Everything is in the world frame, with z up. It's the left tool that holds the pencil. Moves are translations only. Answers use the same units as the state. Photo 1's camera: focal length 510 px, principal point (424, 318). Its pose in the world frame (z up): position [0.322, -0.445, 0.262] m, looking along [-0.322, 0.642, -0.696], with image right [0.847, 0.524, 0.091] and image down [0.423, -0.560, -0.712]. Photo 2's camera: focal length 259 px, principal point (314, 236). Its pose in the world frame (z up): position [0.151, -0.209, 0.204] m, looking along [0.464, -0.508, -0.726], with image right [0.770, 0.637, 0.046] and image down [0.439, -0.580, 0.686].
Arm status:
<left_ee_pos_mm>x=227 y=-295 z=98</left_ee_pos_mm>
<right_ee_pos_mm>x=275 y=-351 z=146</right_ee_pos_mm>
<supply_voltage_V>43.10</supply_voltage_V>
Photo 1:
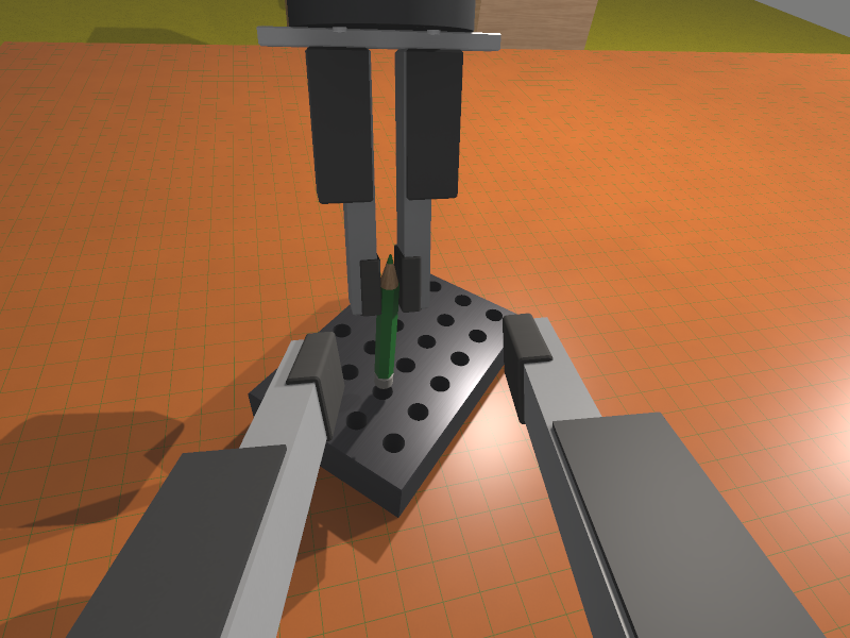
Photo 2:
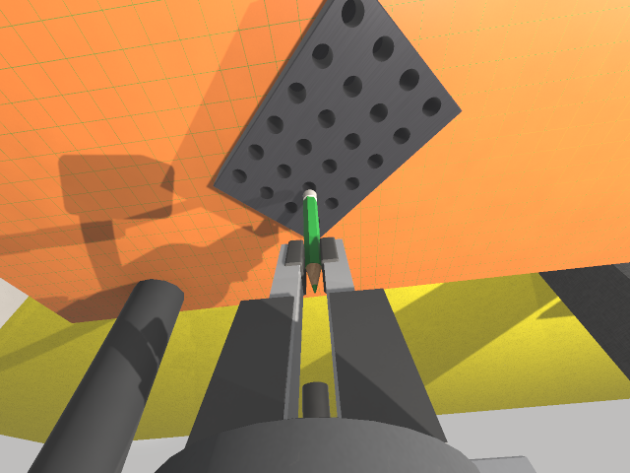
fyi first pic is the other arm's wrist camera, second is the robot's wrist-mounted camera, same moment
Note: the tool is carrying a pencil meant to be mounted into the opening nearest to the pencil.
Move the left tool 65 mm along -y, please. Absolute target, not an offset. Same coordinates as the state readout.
x=227 y=-360 z=98
